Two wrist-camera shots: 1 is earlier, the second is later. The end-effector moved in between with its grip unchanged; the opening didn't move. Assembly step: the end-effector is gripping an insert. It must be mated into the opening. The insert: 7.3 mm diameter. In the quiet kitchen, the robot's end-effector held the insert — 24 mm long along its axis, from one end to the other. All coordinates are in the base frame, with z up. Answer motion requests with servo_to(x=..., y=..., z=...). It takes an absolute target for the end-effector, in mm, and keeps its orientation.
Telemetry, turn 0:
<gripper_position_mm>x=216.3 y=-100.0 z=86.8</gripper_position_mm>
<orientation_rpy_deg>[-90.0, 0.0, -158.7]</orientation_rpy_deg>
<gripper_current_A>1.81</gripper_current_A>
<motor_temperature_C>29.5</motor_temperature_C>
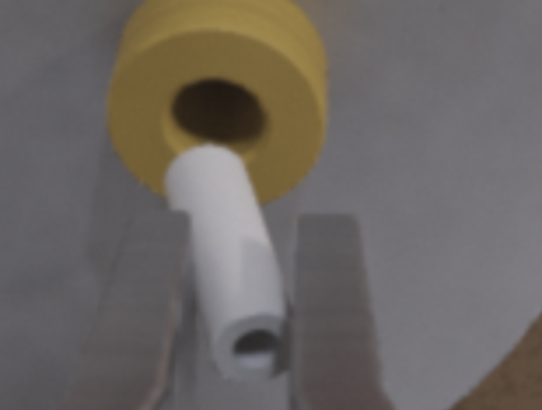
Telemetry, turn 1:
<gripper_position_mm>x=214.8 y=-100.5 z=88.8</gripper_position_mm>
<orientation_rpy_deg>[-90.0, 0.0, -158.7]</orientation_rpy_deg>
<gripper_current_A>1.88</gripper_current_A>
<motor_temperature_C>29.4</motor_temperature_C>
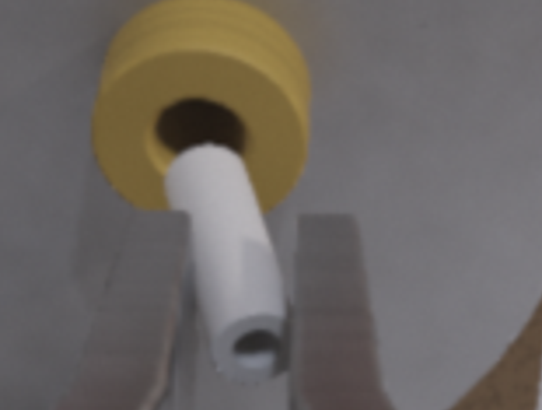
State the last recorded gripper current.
1.88 A

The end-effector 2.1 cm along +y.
servo_to(x=214.8, y=-79.5, z=88.8)

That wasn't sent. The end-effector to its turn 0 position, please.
servo_to(x=216.3, y=-100.0, z=86.8)
